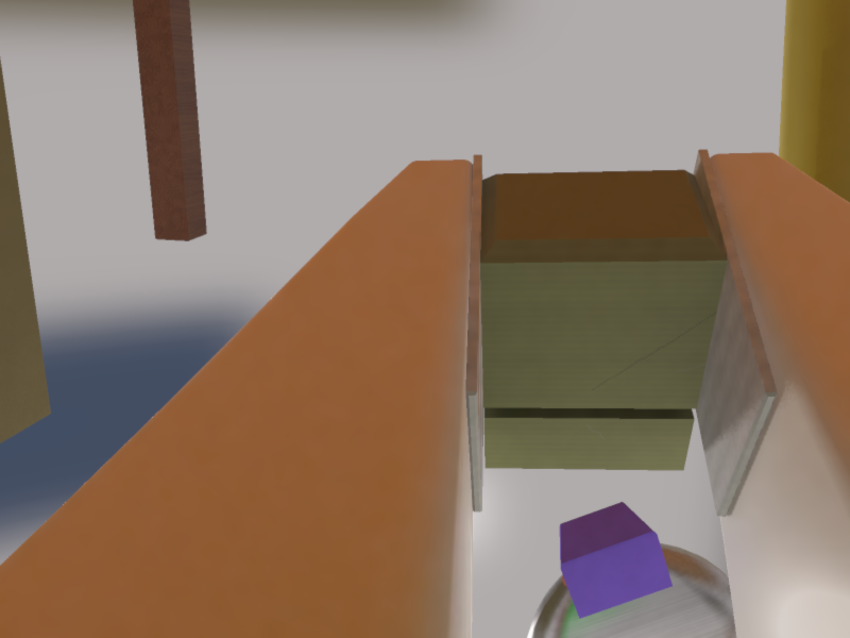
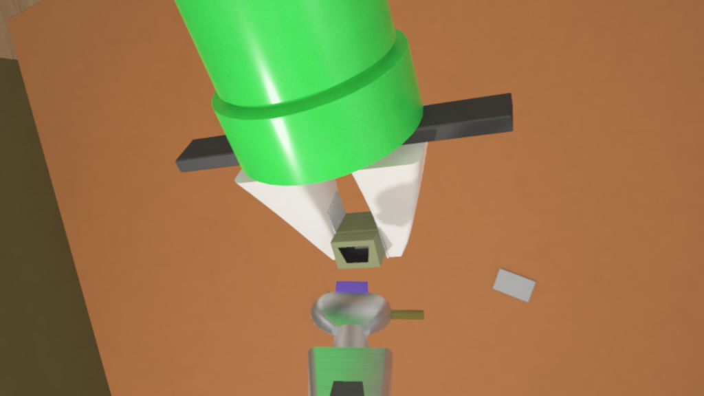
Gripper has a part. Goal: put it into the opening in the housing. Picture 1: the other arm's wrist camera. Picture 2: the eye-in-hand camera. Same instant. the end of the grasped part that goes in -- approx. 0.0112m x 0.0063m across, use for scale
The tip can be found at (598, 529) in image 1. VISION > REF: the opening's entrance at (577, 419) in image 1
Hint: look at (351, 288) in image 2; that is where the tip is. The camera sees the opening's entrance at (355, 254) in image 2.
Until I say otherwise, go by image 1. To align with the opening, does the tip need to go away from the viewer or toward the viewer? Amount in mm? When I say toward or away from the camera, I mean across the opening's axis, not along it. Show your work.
Image 1: tip at (598, 529), opening at (577, 419)
Image 2: tip at (351, 288), opening at (355, 254)
Let g be the gap along the axis, d the offset away from image 1's camera, and s the offset to the right in image 1
s ≈ 3.2 mm
In image 1 it looks 12.0 mm out along the axis: 0.7 g - 0.71 d + 0.02 s = 12.0
In image 2 it looks 11.6 mm out along the axis: 0.62 g + 0.58 d - 0.53 s = 11.6
Solving: g = 19.3 mm, d = 2.3 mm
Answer: 2.3 mm toward
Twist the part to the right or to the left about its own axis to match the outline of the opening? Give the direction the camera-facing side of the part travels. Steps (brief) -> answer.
Across its tip, its midline runs from (555, 545) to (642, 513)
Matched to the opening, that would run from (553, 537) to (645, 520)
So it's rolled about 13° to the right
Answer: left
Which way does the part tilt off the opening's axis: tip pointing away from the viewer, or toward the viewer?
away
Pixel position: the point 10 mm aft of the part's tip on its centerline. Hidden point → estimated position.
(620, 591)
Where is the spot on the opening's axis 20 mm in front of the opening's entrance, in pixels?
(567, 544)
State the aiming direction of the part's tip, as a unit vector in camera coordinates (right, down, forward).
[-0.34, -0.84, -0.42]
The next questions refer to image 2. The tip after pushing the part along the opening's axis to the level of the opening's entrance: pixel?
(364, 257)
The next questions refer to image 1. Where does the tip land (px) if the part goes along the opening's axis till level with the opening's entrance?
(613, 407)
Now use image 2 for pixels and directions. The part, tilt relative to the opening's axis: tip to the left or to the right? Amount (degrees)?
9° left
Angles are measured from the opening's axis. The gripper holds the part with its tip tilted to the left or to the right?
The tip is tilted to the left.
